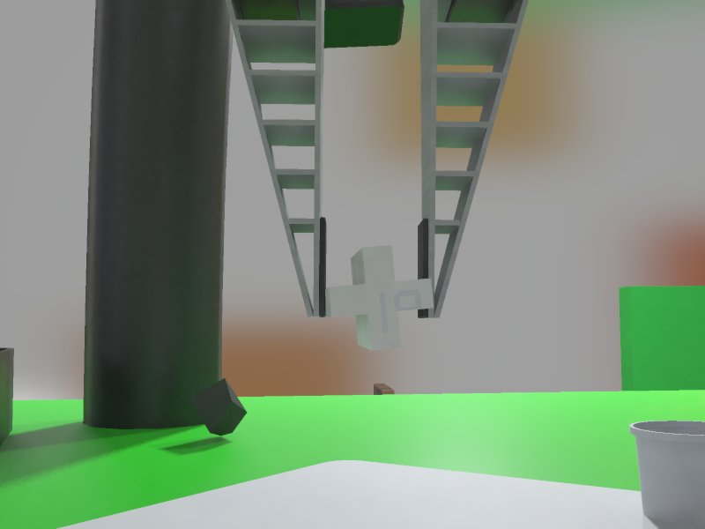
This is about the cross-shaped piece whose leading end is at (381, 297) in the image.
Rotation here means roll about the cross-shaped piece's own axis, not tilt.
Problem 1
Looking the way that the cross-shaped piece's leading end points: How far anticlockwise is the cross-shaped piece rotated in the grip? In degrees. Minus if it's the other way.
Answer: -6
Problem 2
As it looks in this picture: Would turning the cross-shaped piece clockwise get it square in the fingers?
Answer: Yes
